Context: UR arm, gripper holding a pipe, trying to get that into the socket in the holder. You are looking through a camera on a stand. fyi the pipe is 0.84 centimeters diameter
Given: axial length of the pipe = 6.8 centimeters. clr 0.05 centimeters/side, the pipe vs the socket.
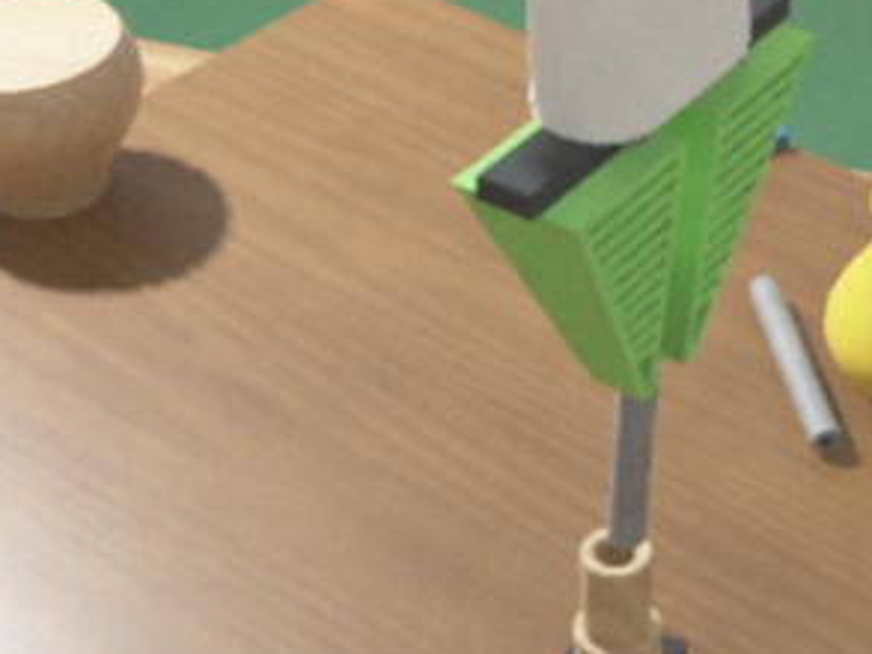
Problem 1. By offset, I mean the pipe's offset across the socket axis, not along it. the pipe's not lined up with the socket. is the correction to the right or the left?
to the left

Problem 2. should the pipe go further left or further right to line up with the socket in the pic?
further left

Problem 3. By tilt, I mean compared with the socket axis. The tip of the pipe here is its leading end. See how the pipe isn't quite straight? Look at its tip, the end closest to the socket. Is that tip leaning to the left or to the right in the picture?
Left

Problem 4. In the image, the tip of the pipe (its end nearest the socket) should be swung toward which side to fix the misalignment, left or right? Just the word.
right

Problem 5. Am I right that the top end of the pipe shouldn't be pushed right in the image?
Yes

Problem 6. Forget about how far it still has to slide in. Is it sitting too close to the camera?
Yes

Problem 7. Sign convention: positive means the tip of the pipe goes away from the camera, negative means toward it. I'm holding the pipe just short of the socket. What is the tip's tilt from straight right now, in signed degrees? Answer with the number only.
-8

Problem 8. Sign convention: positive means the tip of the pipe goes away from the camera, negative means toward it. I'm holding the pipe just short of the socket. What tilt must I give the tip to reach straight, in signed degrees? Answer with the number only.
8

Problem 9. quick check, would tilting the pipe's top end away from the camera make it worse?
yes
